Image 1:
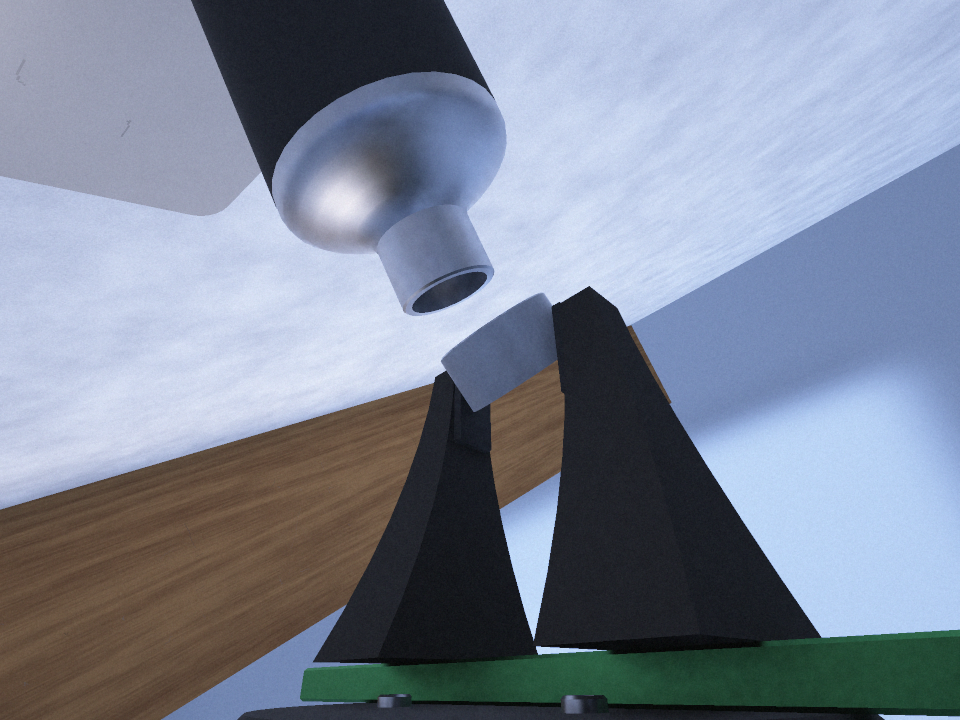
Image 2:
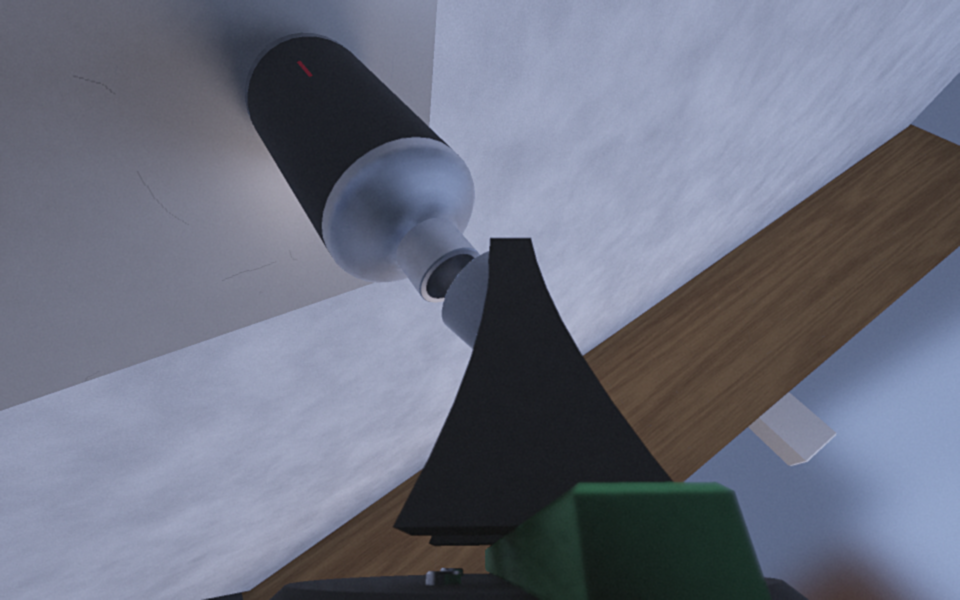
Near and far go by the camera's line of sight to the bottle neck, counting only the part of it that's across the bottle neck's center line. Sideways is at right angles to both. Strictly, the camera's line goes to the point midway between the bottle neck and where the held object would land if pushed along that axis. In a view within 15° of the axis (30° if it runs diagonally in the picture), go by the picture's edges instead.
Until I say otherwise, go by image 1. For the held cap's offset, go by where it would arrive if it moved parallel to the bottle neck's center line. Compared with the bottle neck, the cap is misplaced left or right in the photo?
Right
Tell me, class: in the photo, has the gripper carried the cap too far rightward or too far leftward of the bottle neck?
It has carried it too far rightward.
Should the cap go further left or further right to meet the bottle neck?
left
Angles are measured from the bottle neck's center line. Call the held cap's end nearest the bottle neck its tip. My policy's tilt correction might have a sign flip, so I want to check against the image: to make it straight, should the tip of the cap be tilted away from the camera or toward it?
The tip should be tilted away from the camera.
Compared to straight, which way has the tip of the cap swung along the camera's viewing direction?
Toward the camera
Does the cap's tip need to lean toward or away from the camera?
It needs to lean away from the camera.
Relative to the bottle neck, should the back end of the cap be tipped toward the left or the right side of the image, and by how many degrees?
Toward the left side, 8.5 degrees
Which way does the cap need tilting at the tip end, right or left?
Right
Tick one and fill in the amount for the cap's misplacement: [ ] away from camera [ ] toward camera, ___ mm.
Toward camera, 2 mm
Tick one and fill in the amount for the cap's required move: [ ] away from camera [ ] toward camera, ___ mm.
Away from camera, 2 mm
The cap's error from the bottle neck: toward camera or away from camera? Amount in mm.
Toward camera, 2 mm.
